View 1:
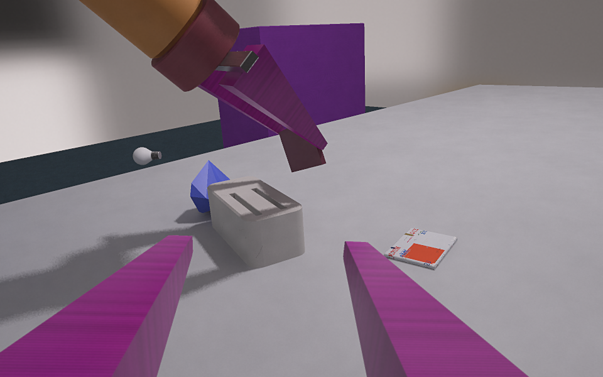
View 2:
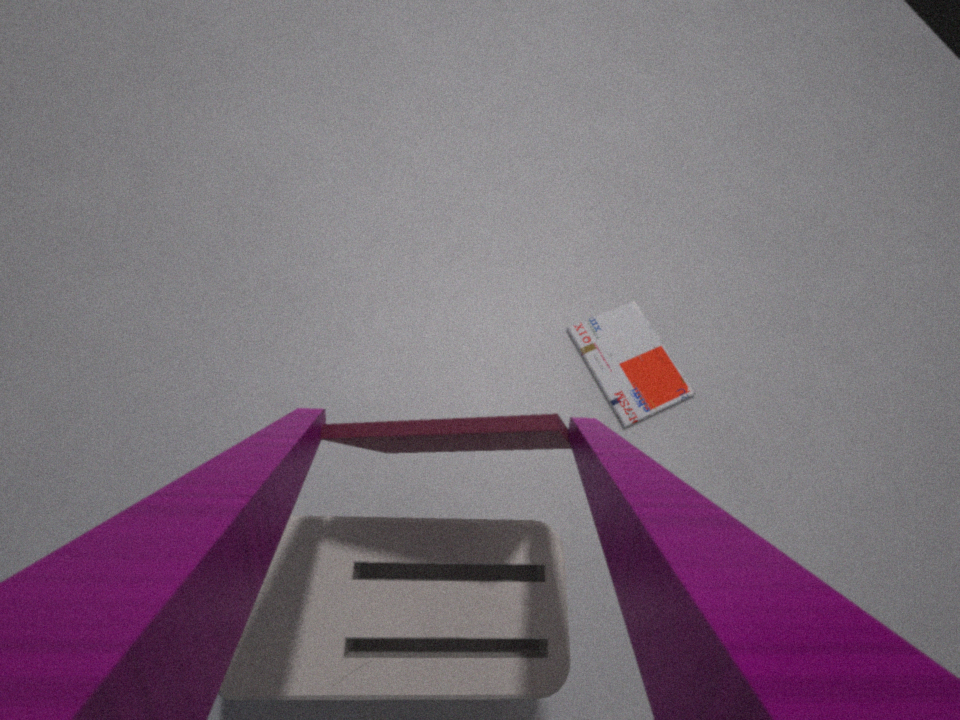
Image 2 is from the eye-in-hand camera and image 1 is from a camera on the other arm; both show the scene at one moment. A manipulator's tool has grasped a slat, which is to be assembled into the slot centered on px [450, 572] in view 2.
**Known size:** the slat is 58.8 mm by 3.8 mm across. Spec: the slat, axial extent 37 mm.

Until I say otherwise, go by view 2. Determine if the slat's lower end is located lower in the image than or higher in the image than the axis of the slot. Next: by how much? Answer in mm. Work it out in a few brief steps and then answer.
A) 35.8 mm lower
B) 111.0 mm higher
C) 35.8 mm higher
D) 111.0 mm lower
Leading end at (475, 445), slot at (450, 572)
Gap along the axis ≈ 19.5 mm
Pushed straight in, it lands at (471, 457)
Its miss has a component of 114.6 px toward the top of the picture
Scale that way ≈ 3.2 px/mm
Offset = 114.6 / 3.2 = 35.8 mm
So: C
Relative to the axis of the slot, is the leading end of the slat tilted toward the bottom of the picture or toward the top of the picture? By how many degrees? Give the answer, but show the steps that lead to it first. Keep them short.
Leading end at (475, 445)
30 mm back along its center line: (441, 431)
If it were straight, that would be at (483, 417)
The difference has a component of 12.4 px toward the bottom of the picture
At about 3.95 px/mm, that's 12.4 / 3.95 = 3.1 mm
Its tail end leans asin(3.1 / 30) = 6° that way, so its leading end points toward the top of the picture
So: 6 degrees up
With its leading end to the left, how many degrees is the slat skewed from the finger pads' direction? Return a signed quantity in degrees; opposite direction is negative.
-20
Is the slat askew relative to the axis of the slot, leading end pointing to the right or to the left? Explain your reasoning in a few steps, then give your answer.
Leading end at (475, 445)
30 mm back along its center line: (441, 431)
If it were straight, that would be at (483, 417)
The difference has a component of 40.9 px to the left
At about 4.05 px/mm, that's 40.9 / 4.05 = 10.1 mm
Its tail end leans asin(10.1 / 30) = 20° that way, so its leading end points to the right
So: Right
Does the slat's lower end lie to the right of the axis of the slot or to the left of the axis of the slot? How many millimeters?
6.5 mm right
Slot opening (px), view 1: (267, 197)
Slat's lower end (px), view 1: (307, 168)
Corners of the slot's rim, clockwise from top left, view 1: (250, 188), (256, 187), (286, 207), (281, 209)
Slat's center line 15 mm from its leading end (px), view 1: (302, 151)
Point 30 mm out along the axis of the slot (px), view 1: (264, 162)
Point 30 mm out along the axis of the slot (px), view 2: (451, 575)
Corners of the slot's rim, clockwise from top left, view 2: (353, 562), (544, 565), (545, 582), (351, 580)
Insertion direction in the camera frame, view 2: [-0.07, 0.40, 0.92]
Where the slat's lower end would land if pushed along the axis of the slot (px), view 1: (309, 190)
